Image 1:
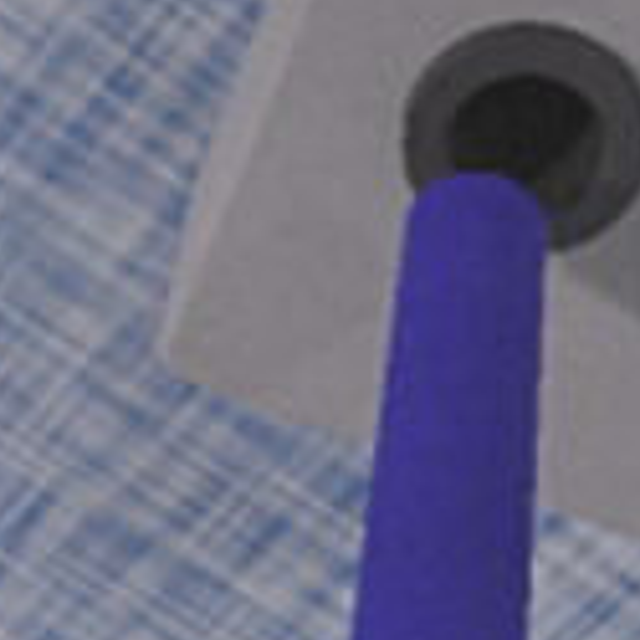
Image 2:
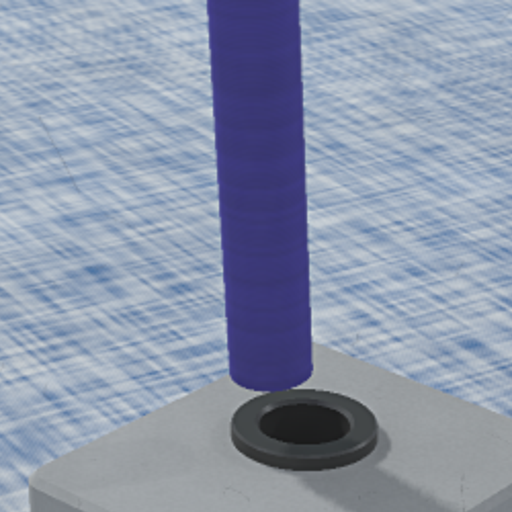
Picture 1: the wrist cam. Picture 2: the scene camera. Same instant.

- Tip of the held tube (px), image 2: [271, 370]

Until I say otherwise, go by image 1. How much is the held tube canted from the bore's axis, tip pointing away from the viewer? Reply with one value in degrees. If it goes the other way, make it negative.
-4

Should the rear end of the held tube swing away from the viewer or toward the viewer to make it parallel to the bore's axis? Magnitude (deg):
Toward, 4°
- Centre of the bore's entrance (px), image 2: [304, 421]

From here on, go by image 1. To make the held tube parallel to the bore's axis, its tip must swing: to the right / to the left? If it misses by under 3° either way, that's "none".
none
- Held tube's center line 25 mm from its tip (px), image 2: [264, 226]
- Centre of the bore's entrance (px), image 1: [526, 149]
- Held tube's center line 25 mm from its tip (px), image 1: [460, 401]

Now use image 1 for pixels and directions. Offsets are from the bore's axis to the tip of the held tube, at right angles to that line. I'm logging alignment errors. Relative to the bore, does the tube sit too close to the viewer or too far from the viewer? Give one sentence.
It sits too far from the viewer.

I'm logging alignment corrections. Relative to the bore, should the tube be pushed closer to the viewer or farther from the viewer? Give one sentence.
It should be pushed closer to the viewer.

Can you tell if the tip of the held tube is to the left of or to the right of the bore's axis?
Left
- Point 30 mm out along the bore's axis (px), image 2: [309, 248]
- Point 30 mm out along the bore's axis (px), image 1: [528, 315]
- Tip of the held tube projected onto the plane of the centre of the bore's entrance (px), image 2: [270, 426]
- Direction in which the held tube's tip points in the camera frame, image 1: [0.06, -0.59, 0.81]
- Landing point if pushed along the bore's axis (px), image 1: [476, 183]
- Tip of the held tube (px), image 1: [475, 234]
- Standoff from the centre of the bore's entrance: 10 mm
